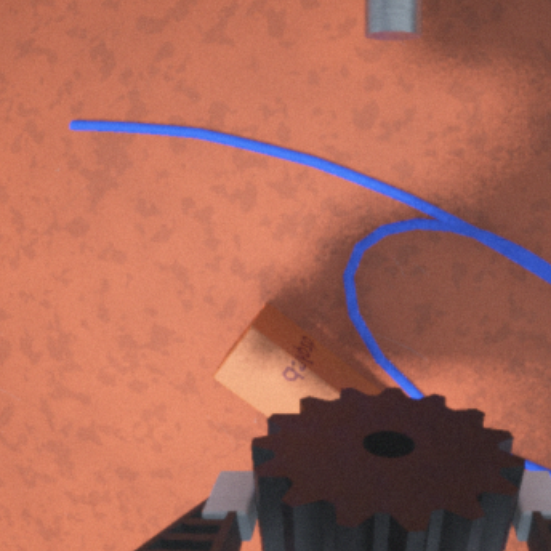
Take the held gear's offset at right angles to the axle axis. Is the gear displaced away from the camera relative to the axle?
No

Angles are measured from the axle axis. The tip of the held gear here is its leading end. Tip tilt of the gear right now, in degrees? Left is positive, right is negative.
-3°
